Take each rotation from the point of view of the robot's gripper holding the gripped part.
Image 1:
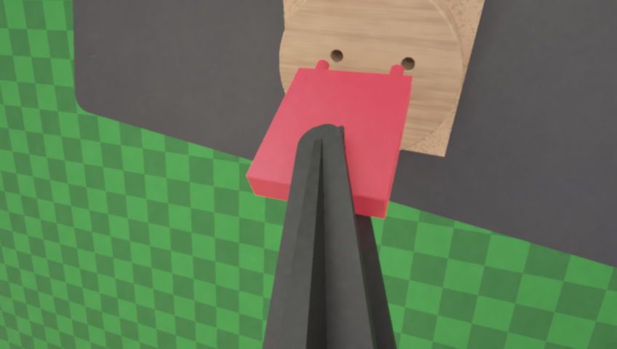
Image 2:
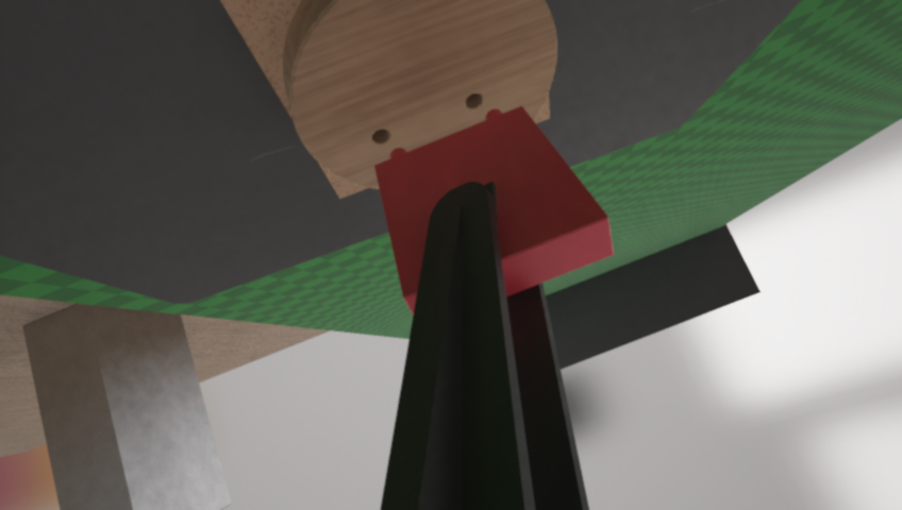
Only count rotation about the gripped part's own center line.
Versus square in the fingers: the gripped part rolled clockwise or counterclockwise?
clockwise
